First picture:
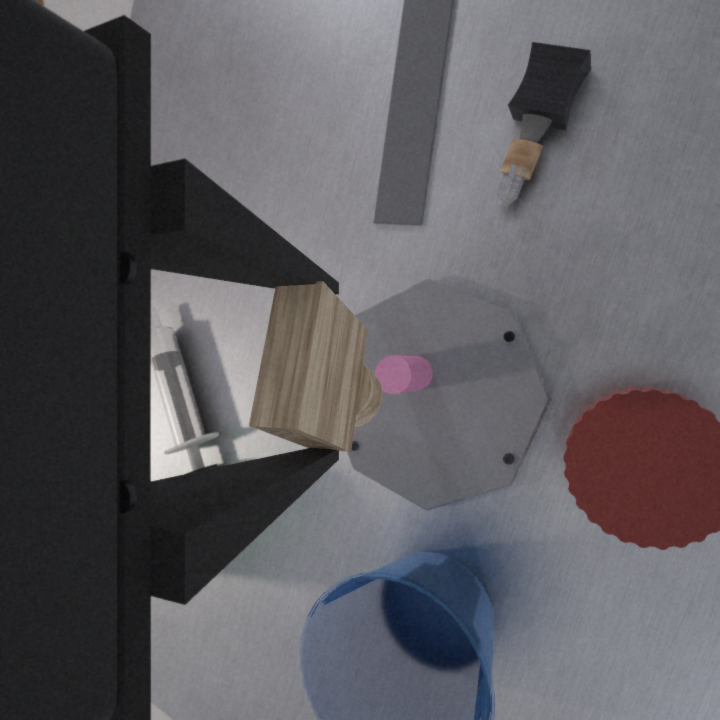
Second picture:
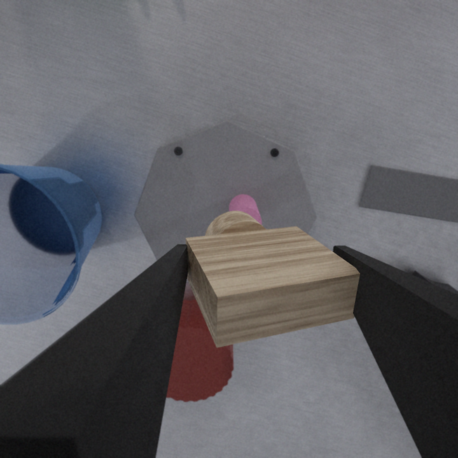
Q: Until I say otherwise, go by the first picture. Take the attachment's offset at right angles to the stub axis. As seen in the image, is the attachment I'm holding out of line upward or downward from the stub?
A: downward

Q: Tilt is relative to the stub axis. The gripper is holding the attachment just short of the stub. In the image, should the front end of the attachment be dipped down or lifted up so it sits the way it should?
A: up

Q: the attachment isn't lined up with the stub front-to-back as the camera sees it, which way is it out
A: back, away from the camera

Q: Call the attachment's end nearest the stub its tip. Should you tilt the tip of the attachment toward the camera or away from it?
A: toward

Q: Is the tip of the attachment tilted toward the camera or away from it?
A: away

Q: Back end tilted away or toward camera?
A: toward
